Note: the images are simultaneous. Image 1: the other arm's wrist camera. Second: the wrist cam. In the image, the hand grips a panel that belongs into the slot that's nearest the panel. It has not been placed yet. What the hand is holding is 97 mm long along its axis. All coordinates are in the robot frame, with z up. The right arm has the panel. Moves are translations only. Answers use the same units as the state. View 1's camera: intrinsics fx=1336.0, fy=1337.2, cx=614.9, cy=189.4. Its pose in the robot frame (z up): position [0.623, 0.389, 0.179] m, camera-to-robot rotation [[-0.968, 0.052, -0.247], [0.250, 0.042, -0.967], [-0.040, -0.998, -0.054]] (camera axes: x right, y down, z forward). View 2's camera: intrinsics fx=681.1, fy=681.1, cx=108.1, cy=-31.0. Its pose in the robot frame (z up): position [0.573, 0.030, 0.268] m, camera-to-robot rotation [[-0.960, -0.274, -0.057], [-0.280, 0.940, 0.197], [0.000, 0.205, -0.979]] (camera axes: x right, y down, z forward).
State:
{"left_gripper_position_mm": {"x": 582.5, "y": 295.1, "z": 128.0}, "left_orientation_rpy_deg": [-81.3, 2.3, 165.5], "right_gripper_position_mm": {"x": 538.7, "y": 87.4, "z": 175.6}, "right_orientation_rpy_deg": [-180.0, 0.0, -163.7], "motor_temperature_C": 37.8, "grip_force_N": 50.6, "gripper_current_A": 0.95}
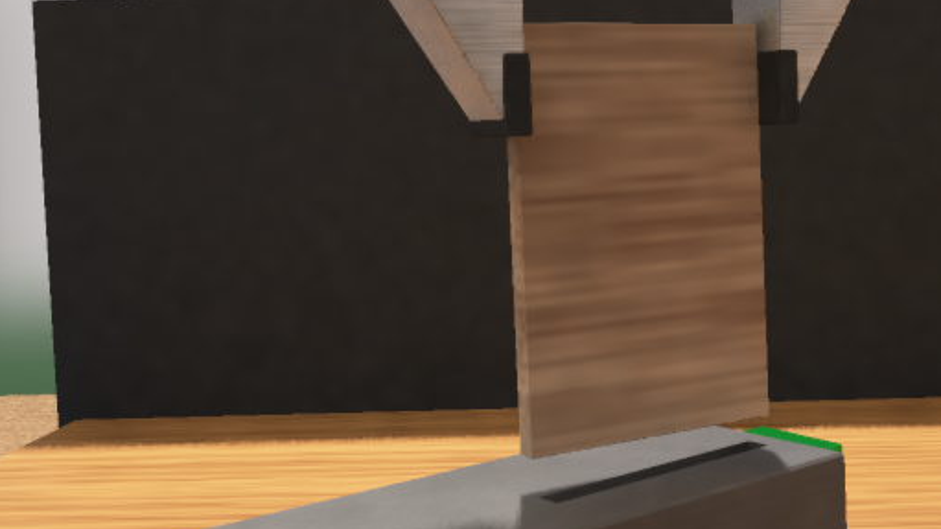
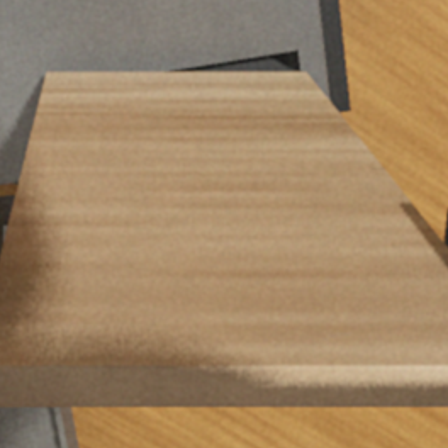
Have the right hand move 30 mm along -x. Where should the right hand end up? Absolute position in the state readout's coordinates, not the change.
{"x": 508.7, "y": 87.4, "z": 175.6}
